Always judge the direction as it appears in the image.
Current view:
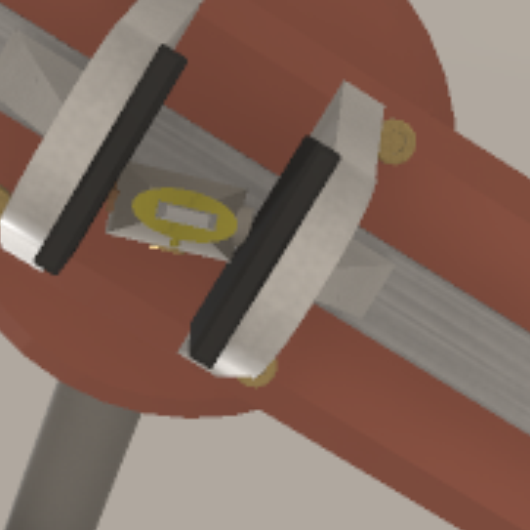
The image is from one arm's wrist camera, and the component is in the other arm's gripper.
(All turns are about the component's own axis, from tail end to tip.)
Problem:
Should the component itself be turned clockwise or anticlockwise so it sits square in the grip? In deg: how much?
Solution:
Clockwise, 18°

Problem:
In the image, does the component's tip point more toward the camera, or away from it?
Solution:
Toward
